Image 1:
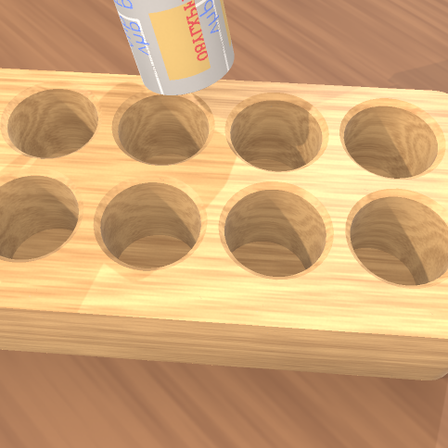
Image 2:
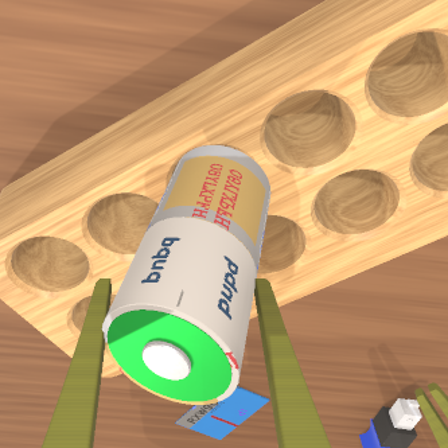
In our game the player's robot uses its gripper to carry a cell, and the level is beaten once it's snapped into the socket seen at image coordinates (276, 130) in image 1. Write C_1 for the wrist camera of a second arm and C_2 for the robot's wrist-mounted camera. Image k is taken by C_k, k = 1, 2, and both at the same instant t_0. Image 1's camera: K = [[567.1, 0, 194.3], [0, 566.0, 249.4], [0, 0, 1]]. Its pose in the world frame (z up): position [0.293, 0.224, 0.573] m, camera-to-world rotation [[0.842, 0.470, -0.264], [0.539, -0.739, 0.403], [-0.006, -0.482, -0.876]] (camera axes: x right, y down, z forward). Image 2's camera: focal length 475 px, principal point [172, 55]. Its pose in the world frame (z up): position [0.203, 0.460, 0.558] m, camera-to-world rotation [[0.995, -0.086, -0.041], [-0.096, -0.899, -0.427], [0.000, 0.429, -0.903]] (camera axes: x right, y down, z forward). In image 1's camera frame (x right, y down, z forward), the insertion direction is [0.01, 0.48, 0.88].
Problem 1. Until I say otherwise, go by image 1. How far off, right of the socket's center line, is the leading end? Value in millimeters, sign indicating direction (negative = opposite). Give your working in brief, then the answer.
Leading end at [187, 66], socket at [276, 130]
Gap along the axis ≈ 17.3 mm
Pushed straight in, it lands at [188, 101]
Its miss has a component of 90.2 px left
Scale that way ≈ 2.72 px/mm
Offset = 90.2 / 2.72 = 33.2 mm
Answer: -33.2

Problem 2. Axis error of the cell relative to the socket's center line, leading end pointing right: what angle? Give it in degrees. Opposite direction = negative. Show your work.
Leading end at [187, 66]
20 mm back along its center line: [172, 12]
If it were straight, that would be at [186, 18]
The difference has a component of 15.2 px left
At about 3.13 px/mm, that's 15.2 / 3.13 = 4.9 mm
Its tail end leans asin(4.9 / 20) = 14° that way, so its leading end points right
Answer: 14

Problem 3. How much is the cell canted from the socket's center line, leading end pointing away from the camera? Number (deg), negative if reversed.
-10

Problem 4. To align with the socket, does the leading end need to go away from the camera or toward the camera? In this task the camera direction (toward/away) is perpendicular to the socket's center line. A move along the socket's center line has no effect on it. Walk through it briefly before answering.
Image 1: leading end at [187, 66], socket at [276, 130]
Image 2: leading end at [221, 185], socket at [311, 134]
Let g be the gap along the axis, d the offset away from image 1's camera, and s the offset to the right in image 1
s ≈ -33.1 mm
In image 1 it looks 16.9 mm out along the axis: 0.66 g + 0.75 d + 0.09 s = 16.9
In image 2 it looks 4.7 mm out along the axis: 0.62 g - 0.78 d - 0.09 s = 4.7
Solving: g = 17.1 mm, d = 11.4 mm
Answer: Toward
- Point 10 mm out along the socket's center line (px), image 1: [280, 111]
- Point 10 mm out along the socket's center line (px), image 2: [319, 151]
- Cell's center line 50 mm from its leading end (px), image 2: [180, 315]
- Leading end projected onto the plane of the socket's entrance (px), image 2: [217, 153]

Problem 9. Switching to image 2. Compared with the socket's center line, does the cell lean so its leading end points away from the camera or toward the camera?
Away

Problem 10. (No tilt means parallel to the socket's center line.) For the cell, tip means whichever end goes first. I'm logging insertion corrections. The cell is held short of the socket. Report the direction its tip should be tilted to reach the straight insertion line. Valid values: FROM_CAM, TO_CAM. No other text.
TO_CAM
